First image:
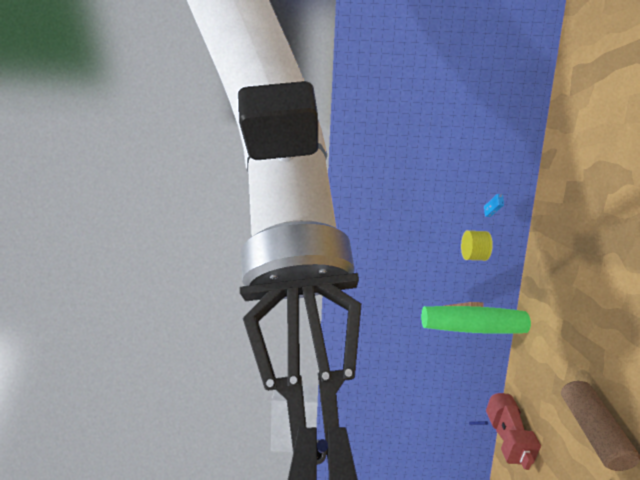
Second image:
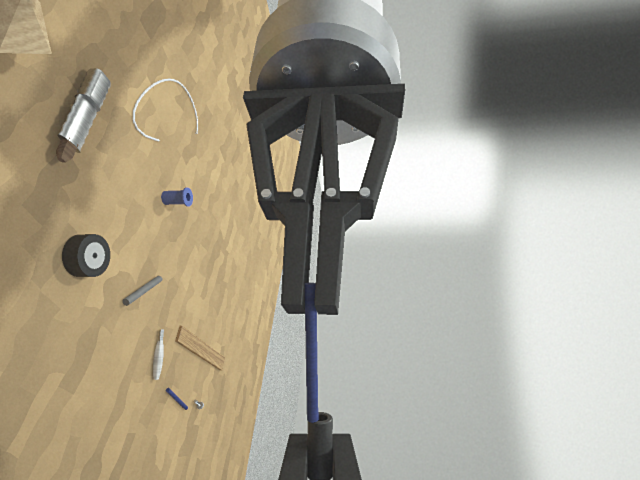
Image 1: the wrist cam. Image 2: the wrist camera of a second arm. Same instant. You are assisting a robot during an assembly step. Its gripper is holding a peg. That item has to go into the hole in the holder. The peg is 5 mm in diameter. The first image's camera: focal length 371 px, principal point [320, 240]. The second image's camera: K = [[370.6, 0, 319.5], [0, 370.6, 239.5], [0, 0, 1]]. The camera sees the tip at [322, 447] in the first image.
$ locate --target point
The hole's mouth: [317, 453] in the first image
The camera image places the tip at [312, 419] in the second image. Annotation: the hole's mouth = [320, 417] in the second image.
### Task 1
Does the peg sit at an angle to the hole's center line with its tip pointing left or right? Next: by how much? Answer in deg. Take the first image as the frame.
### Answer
0 degrees
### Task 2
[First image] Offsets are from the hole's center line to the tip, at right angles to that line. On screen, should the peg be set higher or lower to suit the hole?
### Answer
lower
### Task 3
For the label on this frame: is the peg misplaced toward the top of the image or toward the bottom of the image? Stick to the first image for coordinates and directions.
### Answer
Top
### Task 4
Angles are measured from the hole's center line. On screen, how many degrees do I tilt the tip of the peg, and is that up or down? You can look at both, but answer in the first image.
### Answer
5°, up
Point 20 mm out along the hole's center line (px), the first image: [316, 457]
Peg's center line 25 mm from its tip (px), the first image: [322, 446]
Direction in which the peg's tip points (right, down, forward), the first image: [0.00, 0.50, 0.86]
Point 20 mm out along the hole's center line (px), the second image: [320, 371]
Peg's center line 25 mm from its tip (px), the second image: [311, 362]
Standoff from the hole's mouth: 0.4 mm
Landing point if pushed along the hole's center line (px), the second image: [312, 419]
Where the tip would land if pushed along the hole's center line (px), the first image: [322, 447]
